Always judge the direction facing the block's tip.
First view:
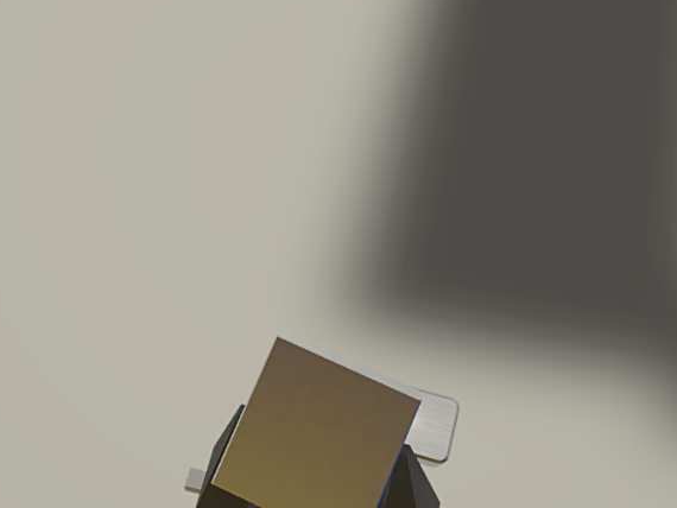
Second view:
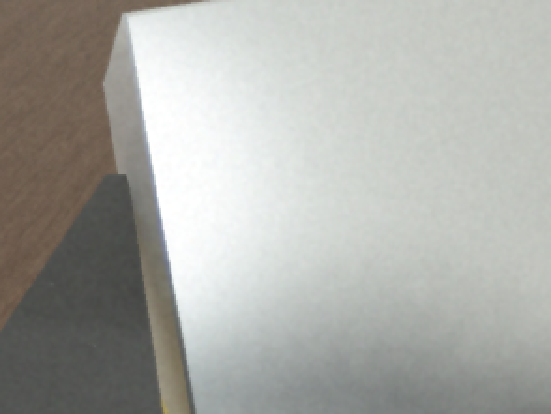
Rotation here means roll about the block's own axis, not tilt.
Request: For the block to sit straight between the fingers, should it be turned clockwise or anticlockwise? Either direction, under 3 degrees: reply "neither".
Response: Anticlockwise
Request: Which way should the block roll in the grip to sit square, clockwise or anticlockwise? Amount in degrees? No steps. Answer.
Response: 11 degrees anticlockwise
